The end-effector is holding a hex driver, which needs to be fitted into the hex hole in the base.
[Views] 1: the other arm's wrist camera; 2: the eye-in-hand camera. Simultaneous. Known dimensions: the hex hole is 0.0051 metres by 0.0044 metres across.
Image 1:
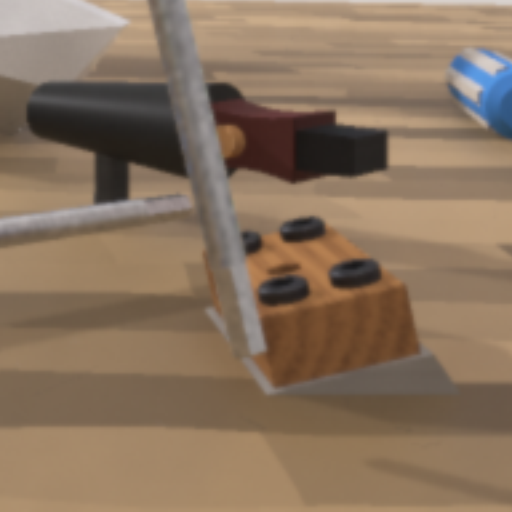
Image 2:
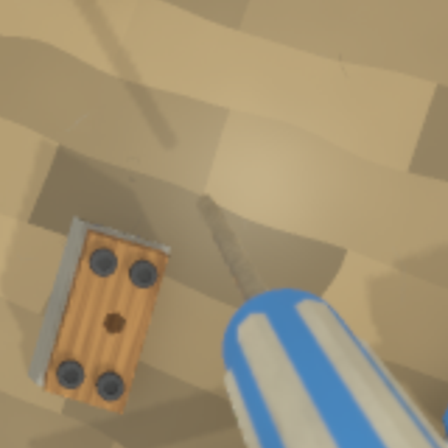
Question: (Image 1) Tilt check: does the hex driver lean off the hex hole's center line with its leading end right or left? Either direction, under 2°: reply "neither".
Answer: neither
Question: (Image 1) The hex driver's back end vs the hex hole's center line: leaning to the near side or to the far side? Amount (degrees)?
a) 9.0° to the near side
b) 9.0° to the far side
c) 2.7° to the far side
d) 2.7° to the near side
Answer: b
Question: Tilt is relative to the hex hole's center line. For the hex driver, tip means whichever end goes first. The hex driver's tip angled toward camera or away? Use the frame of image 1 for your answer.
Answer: toward
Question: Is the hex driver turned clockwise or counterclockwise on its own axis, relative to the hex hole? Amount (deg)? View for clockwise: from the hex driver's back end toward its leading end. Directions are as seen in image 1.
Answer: Unclear from this view: probably between 16.0° clockwise and 17.0° counterclockwise. A closer look or another angle would help.
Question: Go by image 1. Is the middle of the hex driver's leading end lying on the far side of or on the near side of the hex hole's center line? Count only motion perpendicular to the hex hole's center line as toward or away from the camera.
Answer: Near side
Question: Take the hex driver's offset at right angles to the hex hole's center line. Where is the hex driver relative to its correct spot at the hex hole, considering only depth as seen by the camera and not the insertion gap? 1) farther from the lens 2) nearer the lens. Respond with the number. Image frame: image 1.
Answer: 2
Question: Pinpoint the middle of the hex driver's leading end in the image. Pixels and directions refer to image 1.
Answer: [249, 354]
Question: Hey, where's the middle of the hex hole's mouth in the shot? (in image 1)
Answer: [284, 268]
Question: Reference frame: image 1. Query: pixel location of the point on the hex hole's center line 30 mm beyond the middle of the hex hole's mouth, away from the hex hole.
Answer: [236, 48]
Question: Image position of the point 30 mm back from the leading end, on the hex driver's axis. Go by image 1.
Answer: [188, 92]
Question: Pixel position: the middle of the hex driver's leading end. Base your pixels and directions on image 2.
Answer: [204, 202]
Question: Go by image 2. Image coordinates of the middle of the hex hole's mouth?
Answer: [114, 322]
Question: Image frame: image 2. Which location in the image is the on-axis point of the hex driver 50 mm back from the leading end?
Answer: [241, 268]
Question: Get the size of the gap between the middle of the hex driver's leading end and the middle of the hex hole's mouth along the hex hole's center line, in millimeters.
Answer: 0.4 mm
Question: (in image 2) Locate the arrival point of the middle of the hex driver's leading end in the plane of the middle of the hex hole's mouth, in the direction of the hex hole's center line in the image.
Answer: [204, 202]
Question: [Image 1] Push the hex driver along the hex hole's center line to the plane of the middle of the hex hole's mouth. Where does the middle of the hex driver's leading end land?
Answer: [250, 358]
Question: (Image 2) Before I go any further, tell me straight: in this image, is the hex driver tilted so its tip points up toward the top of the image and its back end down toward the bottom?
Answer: Yes
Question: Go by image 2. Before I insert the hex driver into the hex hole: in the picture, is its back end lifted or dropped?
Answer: Dropped
